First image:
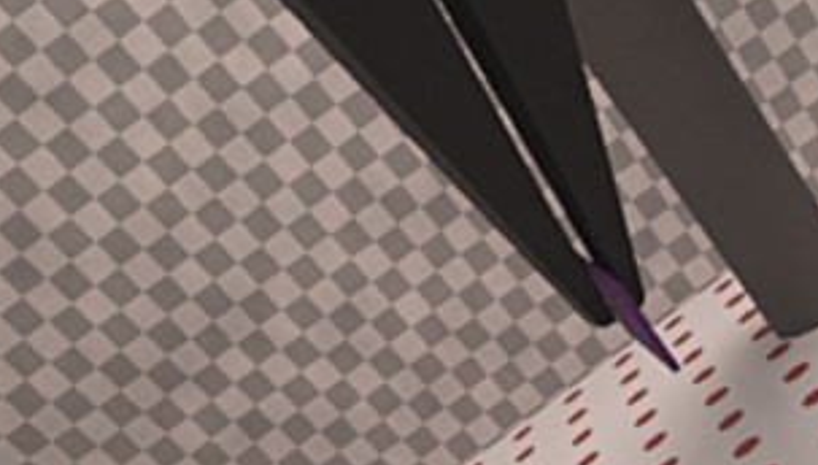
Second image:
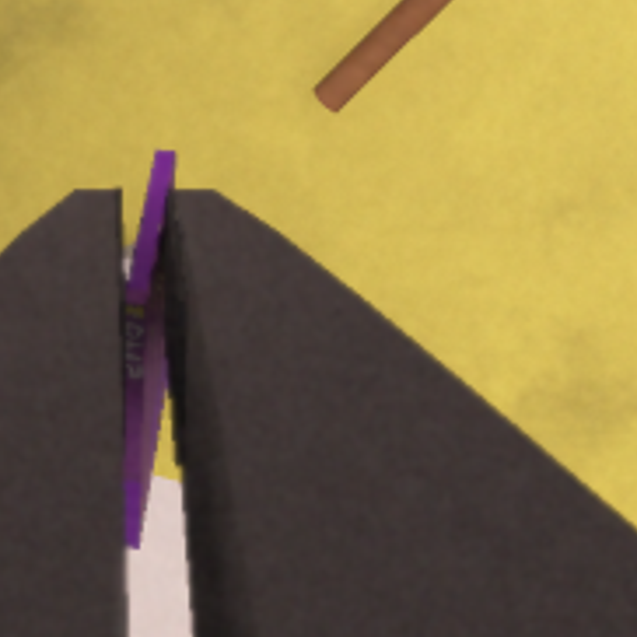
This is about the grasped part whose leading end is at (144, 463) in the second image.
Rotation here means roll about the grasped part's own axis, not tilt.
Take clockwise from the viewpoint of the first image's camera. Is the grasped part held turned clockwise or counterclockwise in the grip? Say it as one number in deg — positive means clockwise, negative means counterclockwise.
-9

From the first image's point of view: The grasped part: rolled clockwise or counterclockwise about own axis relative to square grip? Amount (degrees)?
Counterclockwise, 9°
